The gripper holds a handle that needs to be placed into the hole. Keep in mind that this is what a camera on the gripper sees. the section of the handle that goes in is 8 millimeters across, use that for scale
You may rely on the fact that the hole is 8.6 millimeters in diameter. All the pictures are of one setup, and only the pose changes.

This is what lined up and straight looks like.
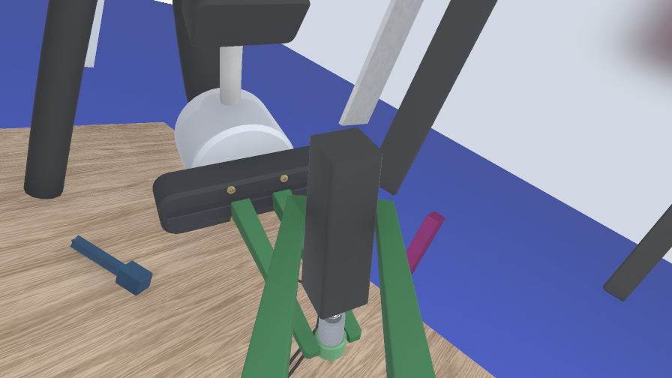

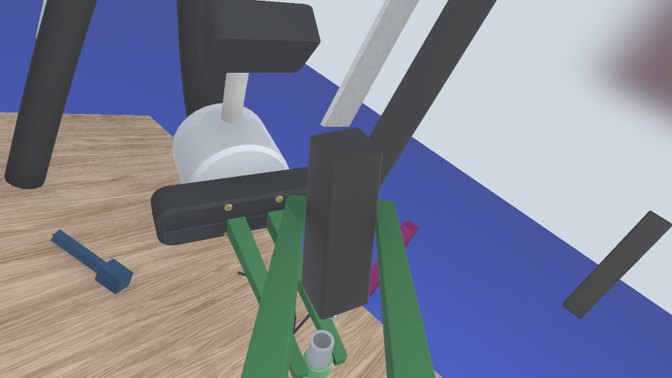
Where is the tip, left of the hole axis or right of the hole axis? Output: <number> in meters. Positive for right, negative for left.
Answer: 0.0017
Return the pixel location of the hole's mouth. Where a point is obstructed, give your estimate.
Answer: (322, 340)
